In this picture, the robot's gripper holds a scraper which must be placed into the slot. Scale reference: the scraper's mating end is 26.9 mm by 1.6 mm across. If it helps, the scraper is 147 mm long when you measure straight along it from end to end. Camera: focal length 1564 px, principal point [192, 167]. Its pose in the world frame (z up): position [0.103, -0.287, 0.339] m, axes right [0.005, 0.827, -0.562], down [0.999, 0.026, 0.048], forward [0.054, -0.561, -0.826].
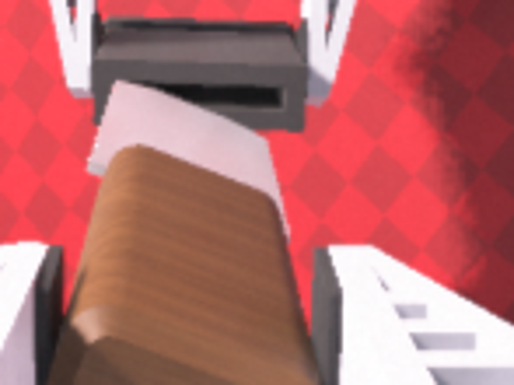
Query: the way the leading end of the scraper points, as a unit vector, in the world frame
[-0.15, -0.56, -0.82]

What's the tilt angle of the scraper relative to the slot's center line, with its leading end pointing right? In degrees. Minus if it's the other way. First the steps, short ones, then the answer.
Leading end at [189, 106]
50 mm back along its center line: [189, 165]
If it were straight, that would be at [189, 165]
The difference has a component of 0.0 px left
At about 7.14 px/mm, that's 0.0 / 7.14 = 0.0 mm
Its tail end leans asin(0.0 / 50) = 0° that way
Answer: 0

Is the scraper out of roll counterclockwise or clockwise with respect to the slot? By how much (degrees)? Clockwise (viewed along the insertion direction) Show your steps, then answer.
Across its leading end, its midline runs from [151, 91] to [228, 121]
Matched to the slot, that would run from [148, 104] to [231, 107]
So it's rolled about 20° clockwise
Answer: 20 deg clockwise

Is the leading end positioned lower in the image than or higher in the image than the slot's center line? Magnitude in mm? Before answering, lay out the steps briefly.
Leading end at [189, 106], slot at [199, 95]
Gap along the axis ≈ 2.7 mm
Pushed straight in, it lands at [189, 103]
Its miss has a component of 8.1 px down in the image
Scale that way ≈ 5.72 px/mm
Offset = 8.1 / 5.72 = 1.4 mm
Answer: 1.4 mm lower

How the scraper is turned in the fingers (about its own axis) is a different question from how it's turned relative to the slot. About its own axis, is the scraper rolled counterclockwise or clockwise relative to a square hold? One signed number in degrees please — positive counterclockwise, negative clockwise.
-21

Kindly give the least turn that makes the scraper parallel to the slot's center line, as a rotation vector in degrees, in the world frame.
[0, 0, 0]
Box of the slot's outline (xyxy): [115, 82, 283, 109]
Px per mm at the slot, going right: 5.8
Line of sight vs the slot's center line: 9 deg
